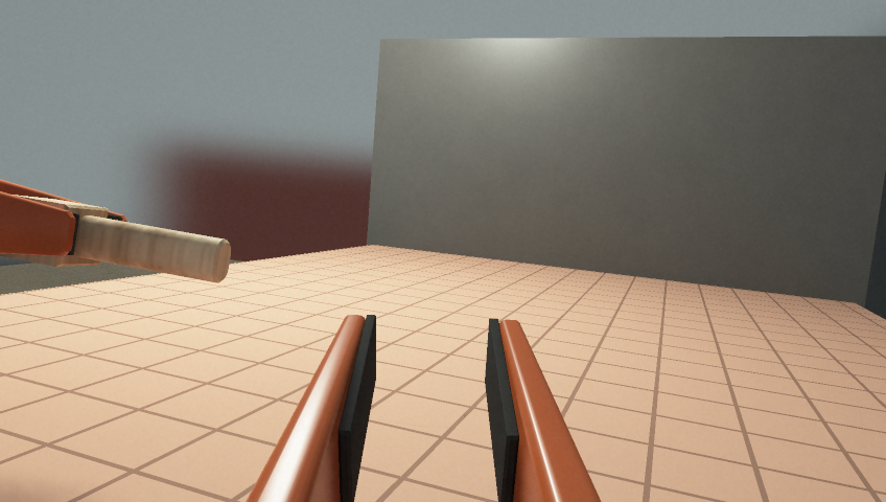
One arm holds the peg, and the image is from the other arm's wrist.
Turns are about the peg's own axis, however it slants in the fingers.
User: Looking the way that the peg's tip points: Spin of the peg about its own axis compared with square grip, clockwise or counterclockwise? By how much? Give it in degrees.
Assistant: 0 deg
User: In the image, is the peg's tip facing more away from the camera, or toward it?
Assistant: toward
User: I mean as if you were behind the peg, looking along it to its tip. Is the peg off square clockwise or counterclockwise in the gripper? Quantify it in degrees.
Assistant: 0 deg
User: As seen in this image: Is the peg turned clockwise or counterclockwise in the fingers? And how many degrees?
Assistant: 0 deg
